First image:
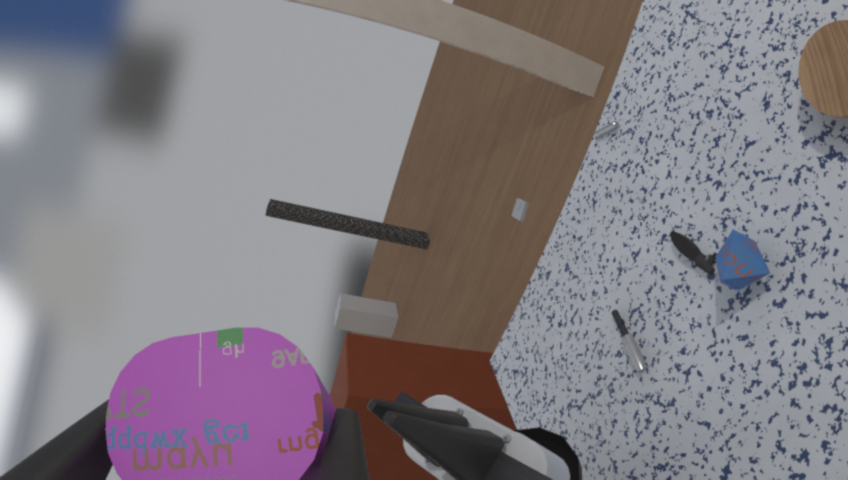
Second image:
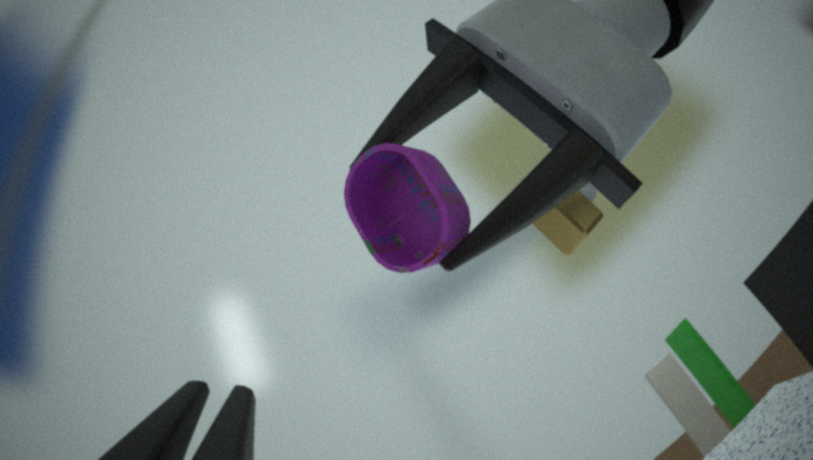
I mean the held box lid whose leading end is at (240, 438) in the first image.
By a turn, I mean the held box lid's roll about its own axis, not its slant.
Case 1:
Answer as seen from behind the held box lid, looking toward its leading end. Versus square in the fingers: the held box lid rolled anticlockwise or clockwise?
anticlockwise
